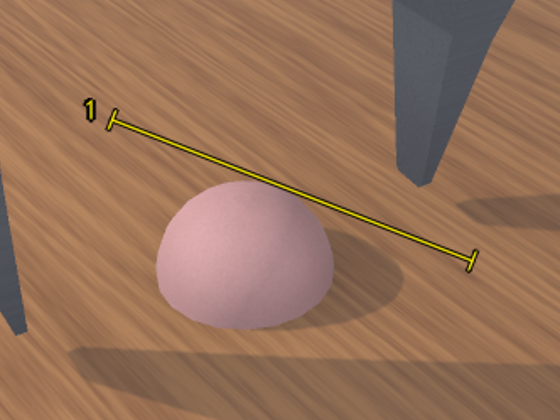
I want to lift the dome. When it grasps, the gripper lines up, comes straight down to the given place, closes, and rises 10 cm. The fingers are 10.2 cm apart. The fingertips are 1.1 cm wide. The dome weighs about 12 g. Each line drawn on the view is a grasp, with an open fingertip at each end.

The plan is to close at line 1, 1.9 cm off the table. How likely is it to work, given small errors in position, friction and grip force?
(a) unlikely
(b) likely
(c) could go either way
a
